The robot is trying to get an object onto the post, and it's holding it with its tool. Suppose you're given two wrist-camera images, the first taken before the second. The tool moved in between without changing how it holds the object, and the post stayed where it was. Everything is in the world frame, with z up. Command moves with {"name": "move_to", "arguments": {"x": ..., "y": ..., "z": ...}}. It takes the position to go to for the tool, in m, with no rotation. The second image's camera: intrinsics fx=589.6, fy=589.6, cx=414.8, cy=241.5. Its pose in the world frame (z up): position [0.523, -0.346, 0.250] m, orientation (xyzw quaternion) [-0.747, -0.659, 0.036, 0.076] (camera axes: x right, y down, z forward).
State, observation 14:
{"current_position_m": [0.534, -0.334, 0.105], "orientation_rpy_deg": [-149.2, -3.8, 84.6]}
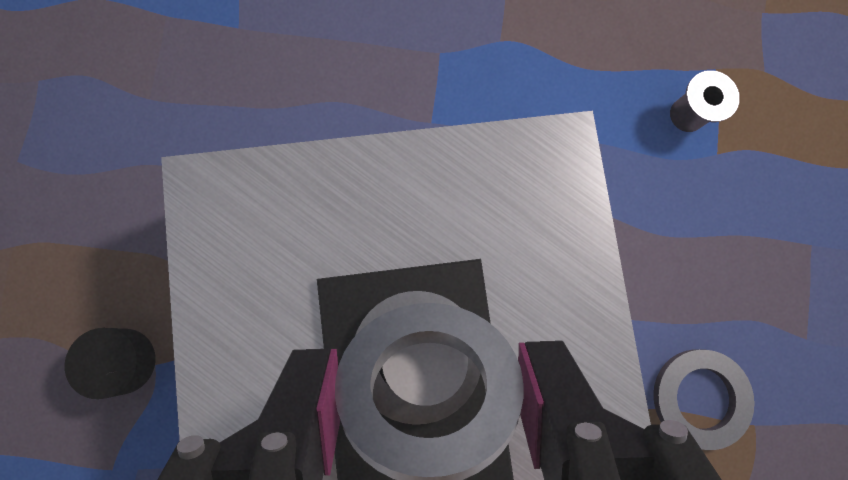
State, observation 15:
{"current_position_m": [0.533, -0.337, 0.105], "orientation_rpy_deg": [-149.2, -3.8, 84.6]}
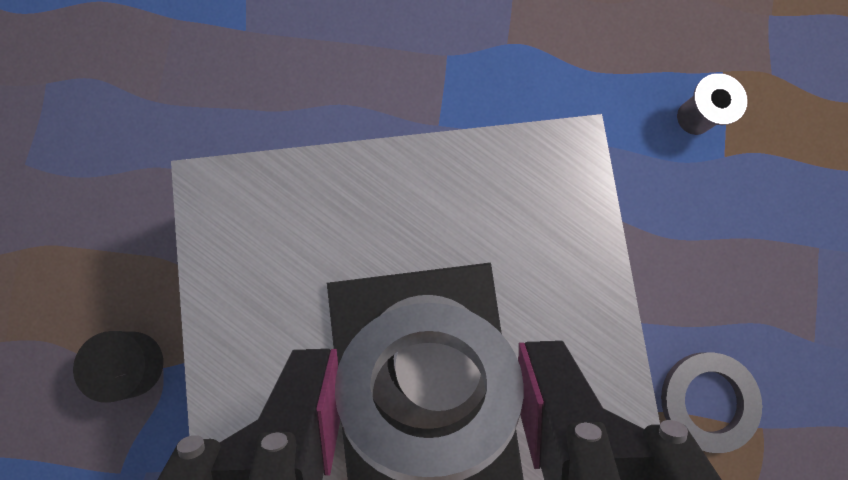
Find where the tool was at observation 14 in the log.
[0.534, -0.334, 0.105]

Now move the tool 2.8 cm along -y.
{"name": "move_to", "arguments": {"x": 0.533, "y": -0.365, "z": 0.105}}

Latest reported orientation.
[-149.2, -3.8, 84.6]

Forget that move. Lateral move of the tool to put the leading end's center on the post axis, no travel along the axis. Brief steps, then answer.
Now at [0.533, -0.337, 0.105]
Move by [-0.005, 0.004, 0.000]
x: 0.533 - 0.005 = 0.528
y: -0.337 + 0.004 = -0.333
z: 0.105 + 0.000 = 0.105
So: {"name": "move_to", "arguments": {"x": 0.528, "y": -0.333, "z": 0.105}}
